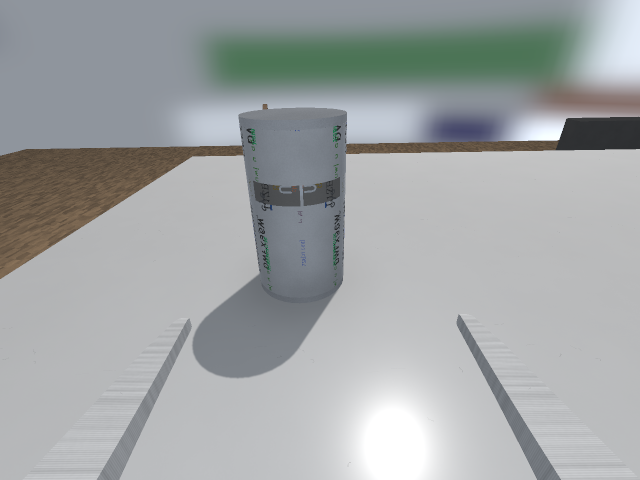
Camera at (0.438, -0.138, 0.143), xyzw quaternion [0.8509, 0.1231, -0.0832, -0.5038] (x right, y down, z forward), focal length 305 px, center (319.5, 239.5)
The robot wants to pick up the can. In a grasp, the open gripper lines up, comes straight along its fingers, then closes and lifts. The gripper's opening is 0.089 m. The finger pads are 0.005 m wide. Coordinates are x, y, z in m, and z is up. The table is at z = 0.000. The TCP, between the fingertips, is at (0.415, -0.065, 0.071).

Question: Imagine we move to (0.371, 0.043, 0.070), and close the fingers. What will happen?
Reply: It's held firmly, and lifts cleanly.

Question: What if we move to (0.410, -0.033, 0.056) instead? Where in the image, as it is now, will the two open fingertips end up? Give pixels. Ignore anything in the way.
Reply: (234, 296) and (434, 293)

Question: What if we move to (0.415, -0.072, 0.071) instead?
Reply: (175, 337) and (459, 333)

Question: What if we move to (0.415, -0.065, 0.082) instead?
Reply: (182, 294) and (464, 290)

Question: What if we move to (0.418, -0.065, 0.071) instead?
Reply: (196, 322) and (466, 318)
